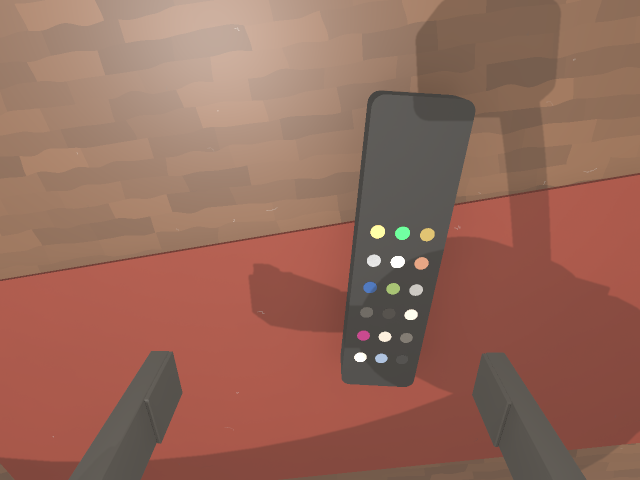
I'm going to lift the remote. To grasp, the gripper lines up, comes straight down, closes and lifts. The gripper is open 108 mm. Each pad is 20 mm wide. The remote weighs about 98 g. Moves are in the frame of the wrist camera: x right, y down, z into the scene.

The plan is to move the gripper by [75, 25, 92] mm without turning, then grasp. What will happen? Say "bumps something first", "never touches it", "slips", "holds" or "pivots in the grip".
bumps something first

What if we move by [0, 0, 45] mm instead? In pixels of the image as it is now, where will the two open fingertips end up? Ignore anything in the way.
[213, 339] and [437, 341]

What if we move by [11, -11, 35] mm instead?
[229, 321] and [467, 322]

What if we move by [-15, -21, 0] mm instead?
[136, 313] and [433, 314]

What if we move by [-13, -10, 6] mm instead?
[150, 341] and [436, 342]
